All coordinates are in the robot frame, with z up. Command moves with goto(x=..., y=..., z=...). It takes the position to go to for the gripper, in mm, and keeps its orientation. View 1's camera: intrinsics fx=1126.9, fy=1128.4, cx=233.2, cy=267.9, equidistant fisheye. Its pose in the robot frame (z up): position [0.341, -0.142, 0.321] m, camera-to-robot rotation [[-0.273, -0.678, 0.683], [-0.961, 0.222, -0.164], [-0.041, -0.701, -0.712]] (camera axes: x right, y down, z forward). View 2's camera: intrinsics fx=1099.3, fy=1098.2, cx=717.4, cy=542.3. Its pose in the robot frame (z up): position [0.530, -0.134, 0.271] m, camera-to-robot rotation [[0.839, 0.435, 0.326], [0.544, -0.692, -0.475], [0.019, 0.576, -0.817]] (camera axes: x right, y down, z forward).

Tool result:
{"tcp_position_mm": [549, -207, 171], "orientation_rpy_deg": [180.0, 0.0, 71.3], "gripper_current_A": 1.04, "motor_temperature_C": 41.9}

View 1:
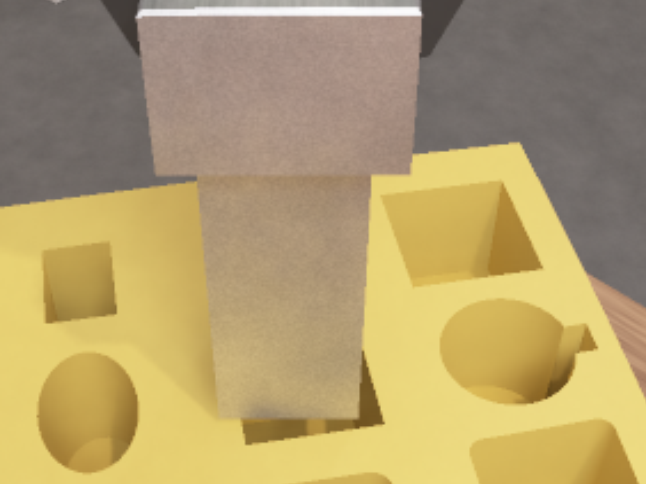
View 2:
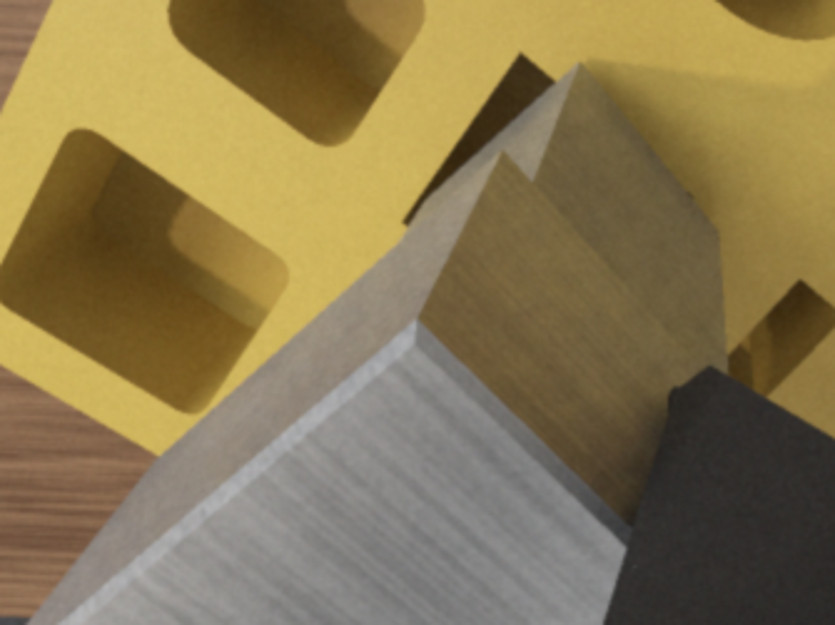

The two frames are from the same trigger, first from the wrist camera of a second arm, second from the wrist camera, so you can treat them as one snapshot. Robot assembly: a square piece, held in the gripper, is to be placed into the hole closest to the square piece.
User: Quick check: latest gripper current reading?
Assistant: 1.04 A
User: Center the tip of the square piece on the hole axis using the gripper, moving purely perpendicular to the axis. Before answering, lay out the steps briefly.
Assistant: Now at [549, -207, 171]
Move by [-5, -3, 0]
x: 549 - 5 = 544
y: -207 - 3 = -210
z: 171 + 0 = 171
=> goto(x=544, y=-210, z=171)
